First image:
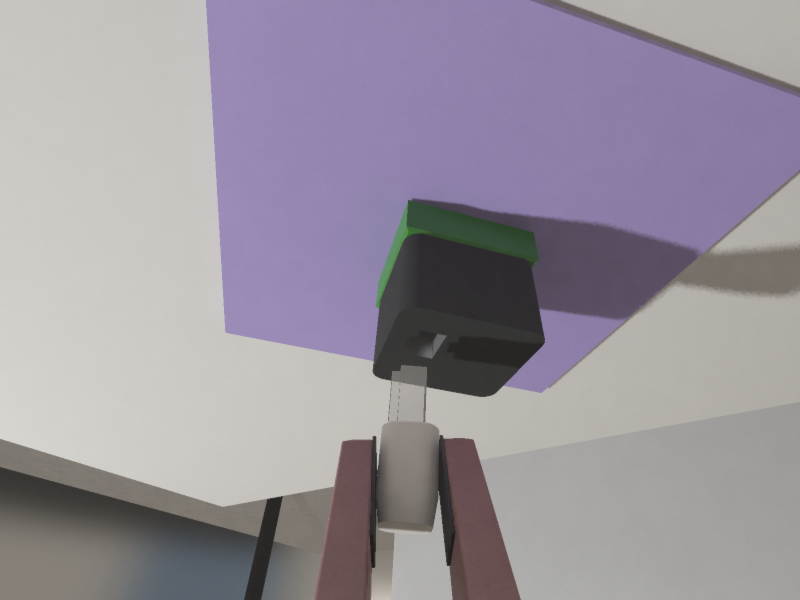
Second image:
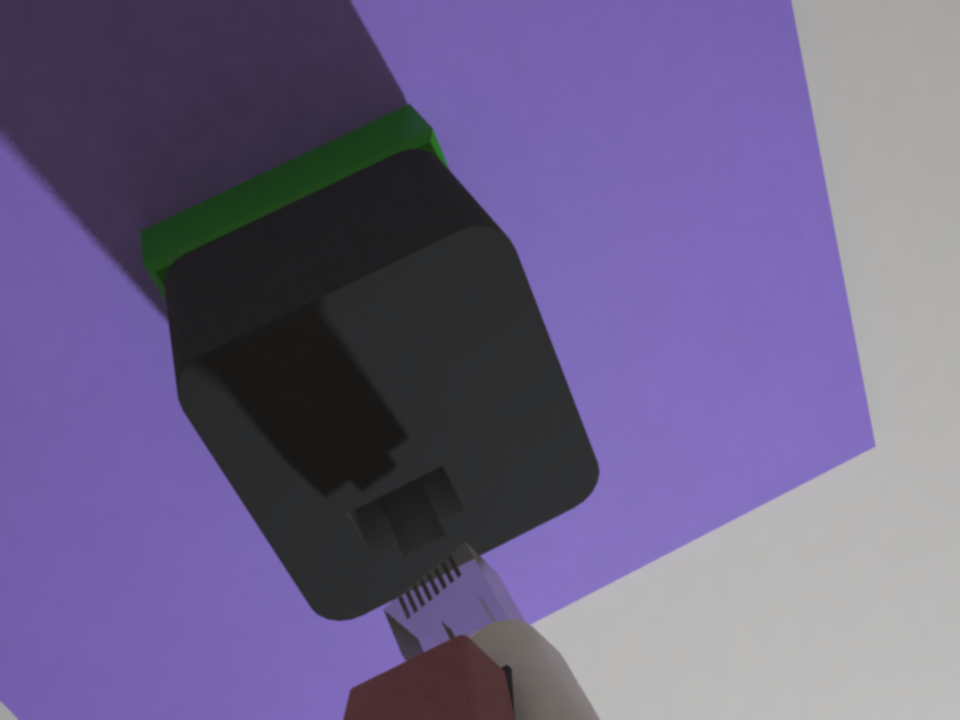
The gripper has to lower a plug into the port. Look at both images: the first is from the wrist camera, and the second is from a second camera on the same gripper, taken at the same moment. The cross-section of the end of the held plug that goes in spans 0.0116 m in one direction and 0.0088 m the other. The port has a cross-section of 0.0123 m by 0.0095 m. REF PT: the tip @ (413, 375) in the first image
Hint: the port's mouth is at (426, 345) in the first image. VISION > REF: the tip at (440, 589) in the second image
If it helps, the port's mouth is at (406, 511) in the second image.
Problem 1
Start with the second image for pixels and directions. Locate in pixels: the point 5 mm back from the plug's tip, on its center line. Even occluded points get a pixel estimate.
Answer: (454, 618)

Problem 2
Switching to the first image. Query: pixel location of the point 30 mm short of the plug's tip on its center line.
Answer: (406, 498)

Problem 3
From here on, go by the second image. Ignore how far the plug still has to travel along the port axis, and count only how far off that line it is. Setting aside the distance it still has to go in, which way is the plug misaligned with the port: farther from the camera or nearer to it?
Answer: Farther

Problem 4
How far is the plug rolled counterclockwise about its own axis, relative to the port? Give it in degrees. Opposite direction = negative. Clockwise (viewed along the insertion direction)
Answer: 15

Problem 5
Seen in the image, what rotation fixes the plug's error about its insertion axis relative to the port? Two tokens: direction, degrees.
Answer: clockwise 15

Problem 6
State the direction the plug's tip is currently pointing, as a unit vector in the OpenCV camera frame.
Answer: [-0.33, -0.44, 0.83]

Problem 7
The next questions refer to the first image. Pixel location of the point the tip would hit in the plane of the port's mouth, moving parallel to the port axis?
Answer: (414, 342)

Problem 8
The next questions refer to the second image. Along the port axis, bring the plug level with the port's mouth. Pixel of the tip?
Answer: (416, 532)

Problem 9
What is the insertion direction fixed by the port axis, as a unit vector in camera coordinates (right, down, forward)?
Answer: [-0.30, -0.46, 0.84]
